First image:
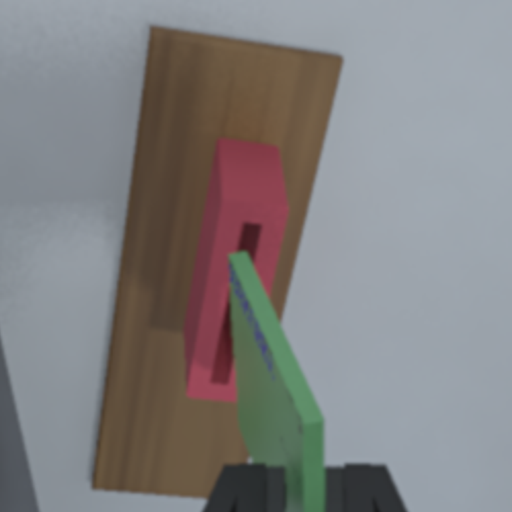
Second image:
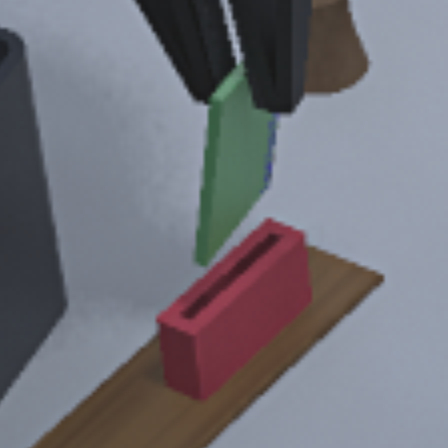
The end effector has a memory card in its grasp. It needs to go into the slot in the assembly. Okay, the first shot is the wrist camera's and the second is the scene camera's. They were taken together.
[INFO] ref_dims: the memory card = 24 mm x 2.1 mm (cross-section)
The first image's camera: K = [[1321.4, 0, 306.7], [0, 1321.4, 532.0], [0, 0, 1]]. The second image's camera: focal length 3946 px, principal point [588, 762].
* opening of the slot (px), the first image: [234, 307]
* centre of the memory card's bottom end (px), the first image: [241, 342]
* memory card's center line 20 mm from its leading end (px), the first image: [284, 444]
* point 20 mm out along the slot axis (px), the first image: [244, 414]
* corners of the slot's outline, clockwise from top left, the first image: [241, 221], [262, 224], [228, 385], [209, 383]
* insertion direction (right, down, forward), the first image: [-0.09, -0.72, 0.69]
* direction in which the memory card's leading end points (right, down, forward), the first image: [-0.26, -0.65, 0.72]
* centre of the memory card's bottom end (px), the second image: [232, 224]
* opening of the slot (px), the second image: [231, 275]
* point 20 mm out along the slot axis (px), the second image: [218, 174]
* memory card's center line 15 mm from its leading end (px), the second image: [240, 148]
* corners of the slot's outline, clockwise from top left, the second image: [178, 315], [271, 231], [283, 236], [191, 320]
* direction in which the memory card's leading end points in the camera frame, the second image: [-0.15, 0.69, 0.71]
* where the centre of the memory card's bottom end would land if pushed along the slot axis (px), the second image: [238, 269]
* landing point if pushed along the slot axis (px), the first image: [237, 296]
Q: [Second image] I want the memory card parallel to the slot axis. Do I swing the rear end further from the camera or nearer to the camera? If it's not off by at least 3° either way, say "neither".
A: neither
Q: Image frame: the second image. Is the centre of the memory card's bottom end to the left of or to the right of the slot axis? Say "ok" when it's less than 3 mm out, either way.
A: ok
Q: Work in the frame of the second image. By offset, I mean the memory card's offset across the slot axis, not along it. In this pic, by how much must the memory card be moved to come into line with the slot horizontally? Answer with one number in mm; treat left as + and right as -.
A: +1.1 mm
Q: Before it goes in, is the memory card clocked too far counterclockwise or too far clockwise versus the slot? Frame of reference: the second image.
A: counterclockwise
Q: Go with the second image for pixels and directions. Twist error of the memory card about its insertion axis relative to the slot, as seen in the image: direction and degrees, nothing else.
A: counterclockwise 12°
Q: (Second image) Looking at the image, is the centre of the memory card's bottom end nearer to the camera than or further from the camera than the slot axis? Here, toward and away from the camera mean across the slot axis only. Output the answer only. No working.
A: further
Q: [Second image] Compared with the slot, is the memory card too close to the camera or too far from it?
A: Too far
